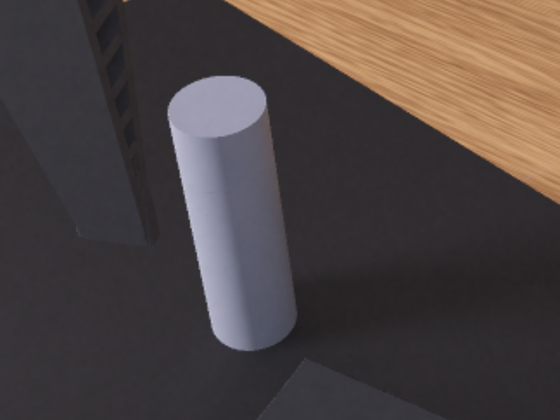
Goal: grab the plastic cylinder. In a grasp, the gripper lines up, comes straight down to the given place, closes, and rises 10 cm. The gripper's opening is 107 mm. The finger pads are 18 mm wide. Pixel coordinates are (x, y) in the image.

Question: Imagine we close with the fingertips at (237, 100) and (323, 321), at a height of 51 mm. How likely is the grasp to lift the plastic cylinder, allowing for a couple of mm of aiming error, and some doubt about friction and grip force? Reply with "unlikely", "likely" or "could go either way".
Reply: could go either way
